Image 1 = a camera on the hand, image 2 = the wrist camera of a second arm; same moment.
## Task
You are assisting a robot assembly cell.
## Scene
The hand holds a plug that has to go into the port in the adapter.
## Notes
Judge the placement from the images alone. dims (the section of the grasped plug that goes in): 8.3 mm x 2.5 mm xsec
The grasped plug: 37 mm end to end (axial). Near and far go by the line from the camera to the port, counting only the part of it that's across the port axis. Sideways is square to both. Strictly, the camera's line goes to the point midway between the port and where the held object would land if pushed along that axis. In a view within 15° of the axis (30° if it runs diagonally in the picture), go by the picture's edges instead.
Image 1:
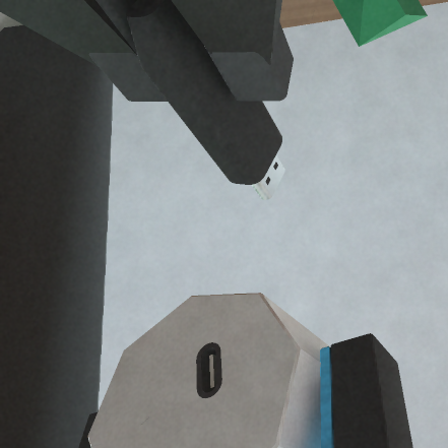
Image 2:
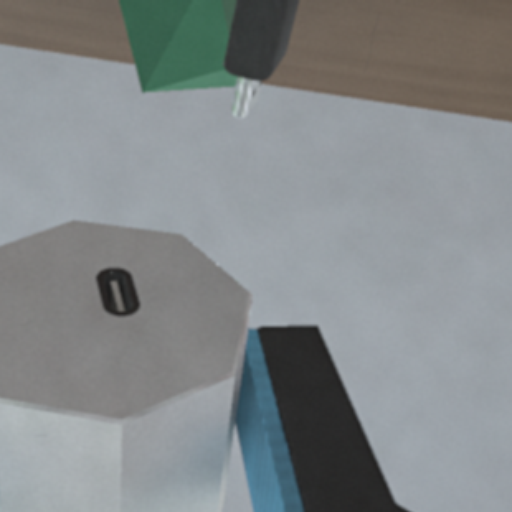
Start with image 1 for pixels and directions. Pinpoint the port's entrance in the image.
(209, 369)
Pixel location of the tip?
(273, 184)
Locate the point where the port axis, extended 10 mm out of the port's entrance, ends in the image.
(171, 352)
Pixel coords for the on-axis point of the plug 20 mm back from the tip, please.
(219, 102)
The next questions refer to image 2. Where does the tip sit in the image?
(244, 105)
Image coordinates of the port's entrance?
(117, 291)
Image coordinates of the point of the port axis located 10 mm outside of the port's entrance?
(118, 230)
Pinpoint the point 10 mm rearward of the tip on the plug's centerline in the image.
(259, 41)
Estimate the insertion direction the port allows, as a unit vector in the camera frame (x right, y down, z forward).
[0.04, 0.73, 0.68]
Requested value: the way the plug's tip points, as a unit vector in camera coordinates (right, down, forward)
[-0.06, 0.72, 0.69]
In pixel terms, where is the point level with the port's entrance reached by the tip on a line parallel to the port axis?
(236, 175)
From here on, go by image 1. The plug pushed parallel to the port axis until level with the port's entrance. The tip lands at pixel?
(302, 218)
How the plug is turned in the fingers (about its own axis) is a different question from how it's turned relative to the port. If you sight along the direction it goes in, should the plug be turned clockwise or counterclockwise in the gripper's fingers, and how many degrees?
Counterclockwise, 12 degrees
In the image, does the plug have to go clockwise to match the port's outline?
No.
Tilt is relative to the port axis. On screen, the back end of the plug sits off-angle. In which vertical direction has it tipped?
Up
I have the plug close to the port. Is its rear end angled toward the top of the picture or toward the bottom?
Top
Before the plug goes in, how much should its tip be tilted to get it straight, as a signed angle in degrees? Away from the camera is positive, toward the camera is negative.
-4°
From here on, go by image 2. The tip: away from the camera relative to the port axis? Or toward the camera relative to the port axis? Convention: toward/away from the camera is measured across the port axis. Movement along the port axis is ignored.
Away
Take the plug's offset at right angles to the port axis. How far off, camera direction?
30.9 mm too far from the camera.
